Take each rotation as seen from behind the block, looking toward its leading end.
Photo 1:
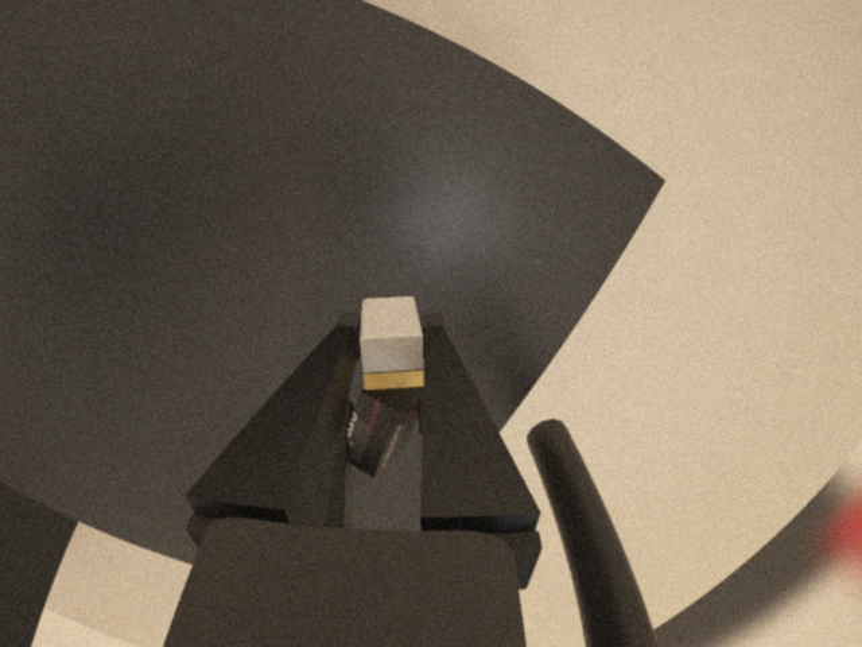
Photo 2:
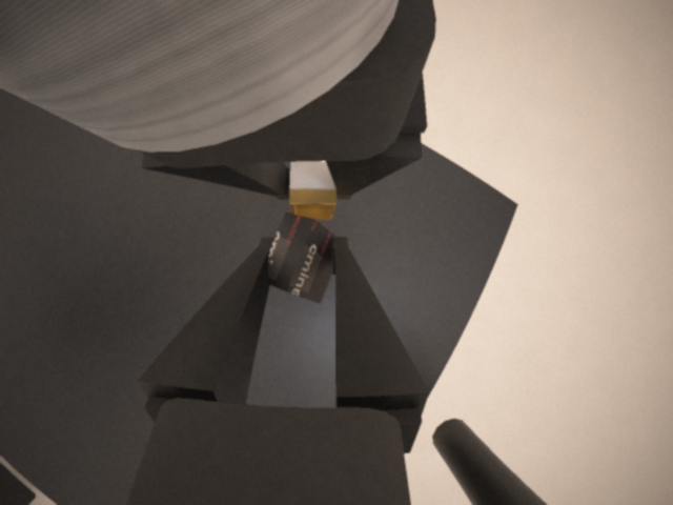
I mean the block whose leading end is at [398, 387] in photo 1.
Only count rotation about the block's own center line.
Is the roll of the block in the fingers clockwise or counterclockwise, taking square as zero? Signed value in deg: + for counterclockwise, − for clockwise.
26
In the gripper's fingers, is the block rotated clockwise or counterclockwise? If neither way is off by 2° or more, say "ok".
counterclockwise
